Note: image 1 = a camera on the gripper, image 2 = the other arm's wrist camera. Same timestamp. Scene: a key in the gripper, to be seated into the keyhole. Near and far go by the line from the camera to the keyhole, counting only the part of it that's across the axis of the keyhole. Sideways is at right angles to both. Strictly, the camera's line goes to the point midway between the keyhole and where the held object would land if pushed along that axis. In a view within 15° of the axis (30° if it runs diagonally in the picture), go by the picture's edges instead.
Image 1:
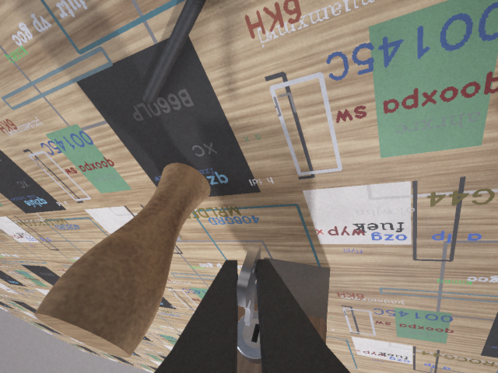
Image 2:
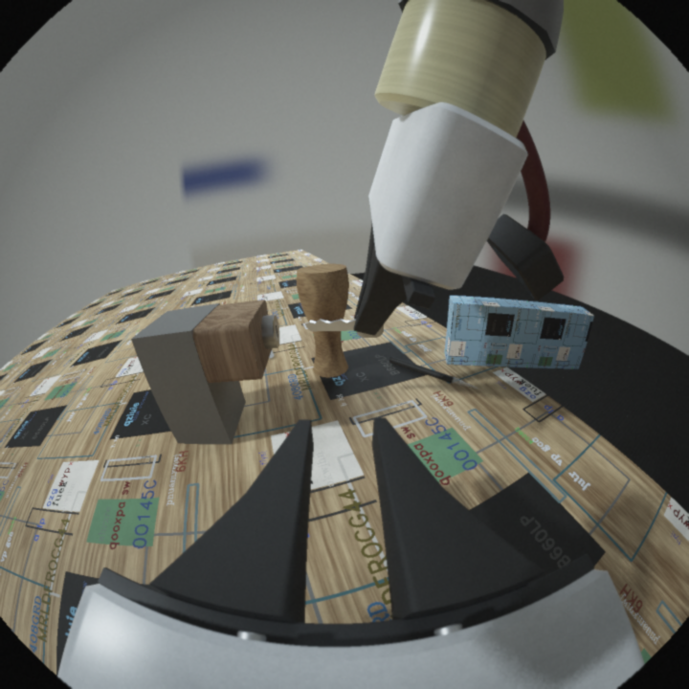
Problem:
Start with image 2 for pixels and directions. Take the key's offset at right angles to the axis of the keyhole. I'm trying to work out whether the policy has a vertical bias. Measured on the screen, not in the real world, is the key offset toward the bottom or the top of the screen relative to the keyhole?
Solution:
Top
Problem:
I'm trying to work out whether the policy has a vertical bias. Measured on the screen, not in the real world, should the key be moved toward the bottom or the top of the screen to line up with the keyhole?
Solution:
Bottom
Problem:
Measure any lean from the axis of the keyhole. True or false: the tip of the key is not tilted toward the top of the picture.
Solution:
False
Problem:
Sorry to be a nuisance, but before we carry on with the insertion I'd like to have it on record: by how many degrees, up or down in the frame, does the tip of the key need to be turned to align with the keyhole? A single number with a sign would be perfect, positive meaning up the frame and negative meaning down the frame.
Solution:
-3.9°
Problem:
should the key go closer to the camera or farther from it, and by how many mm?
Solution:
farther from the camera, 0.9 mm
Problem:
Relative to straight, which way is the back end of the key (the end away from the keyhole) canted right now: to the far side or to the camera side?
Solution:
Camera side
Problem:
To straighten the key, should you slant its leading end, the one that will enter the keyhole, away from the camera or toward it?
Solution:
toward
